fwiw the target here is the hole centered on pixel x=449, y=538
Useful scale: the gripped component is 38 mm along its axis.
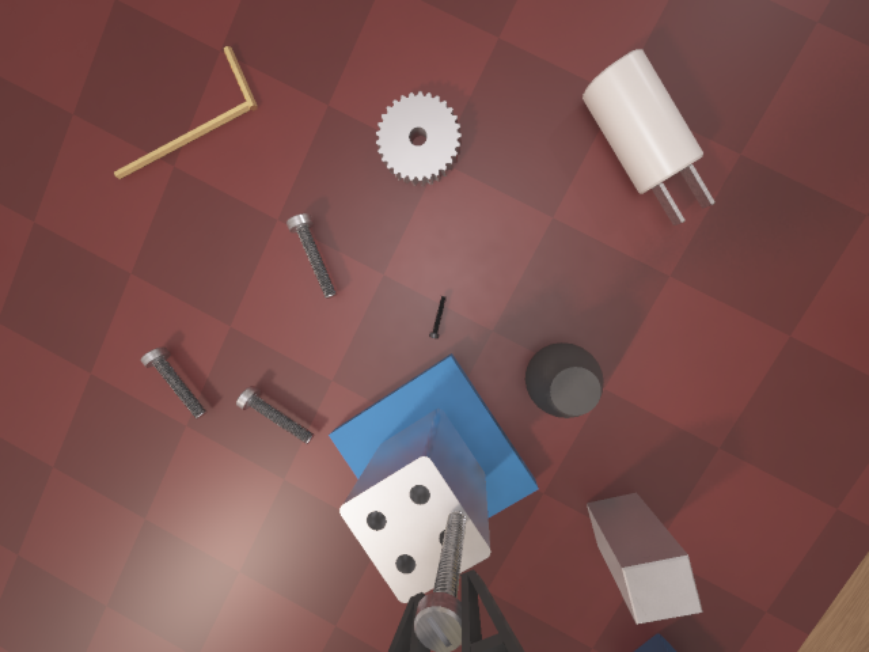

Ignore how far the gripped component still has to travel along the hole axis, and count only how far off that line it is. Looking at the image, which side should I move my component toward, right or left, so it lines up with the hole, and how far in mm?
Left, 1.8 mm
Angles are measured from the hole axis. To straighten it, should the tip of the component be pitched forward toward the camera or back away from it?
The tip should be pitched back away from the camera.
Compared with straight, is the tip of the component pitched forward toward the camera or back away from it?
The tip is pitched forward toward the camera.
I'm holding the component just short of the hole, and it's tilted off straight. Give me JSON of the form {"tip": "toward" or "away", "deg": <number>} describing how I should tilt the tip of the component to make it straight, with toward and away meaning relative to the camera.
{"tip": "away", "deg": 4}
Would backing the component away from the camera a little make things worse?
No
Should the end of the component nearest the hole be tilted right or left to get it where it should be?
left
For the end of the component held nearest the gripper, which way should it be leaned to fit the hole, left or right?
right
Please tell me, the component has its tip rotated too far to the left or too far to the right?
Too far to the right.
